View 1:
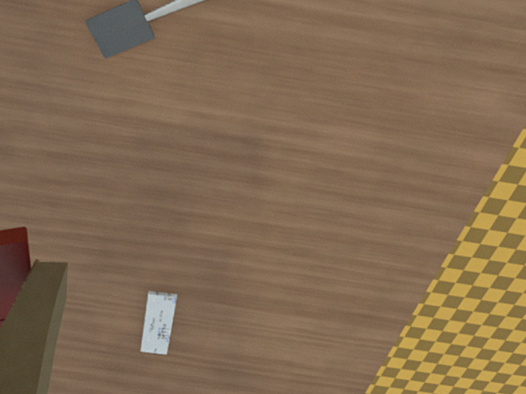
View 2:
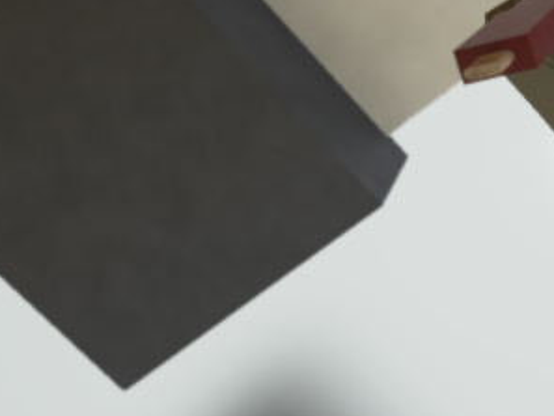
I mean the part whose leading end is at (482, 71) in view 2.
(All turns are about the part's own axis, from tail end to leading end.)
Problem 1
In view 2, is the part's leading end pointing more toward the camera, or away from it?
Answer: toward

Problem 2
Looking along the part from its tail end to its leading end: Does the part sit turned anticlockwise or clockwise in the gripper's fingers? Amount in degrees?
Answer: anticlockwise, 16°

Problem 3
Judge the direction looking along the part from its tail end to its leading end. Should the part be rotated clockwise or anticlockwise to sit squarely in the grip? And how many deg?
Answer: clockwise, 16°

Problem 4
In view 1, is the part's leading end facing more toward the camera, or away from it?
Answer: away
